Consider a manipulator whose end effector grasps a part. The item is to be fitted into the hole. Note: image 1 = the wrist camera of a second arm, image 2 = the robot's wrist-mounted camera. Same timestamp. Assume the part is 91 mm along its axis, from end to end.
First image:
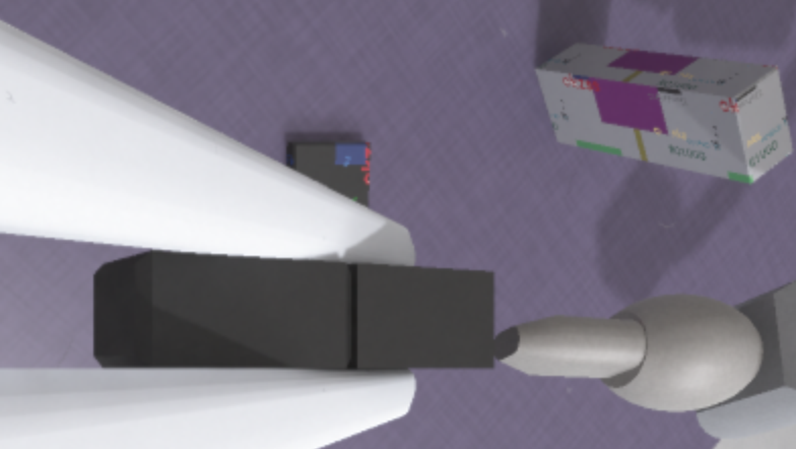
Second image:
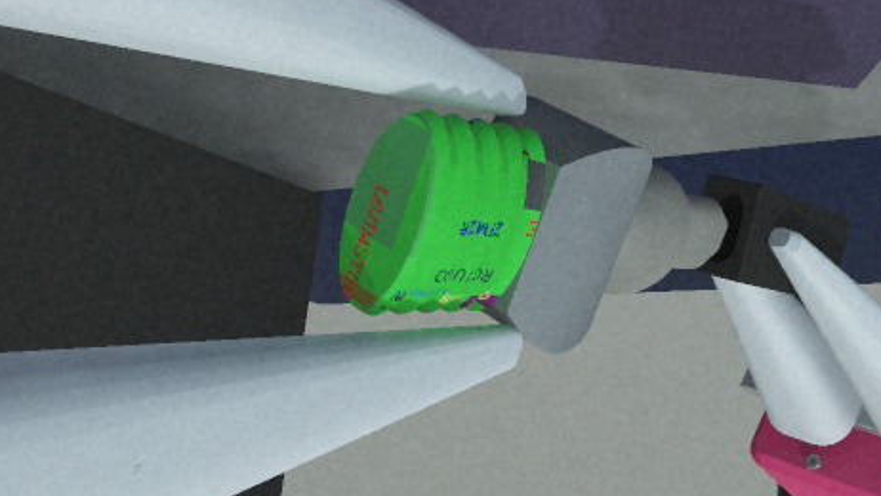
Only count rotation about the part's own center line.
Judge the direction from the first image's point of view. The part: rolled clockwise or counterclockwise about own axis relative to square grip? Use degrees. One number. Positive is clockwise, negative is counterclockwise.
-24
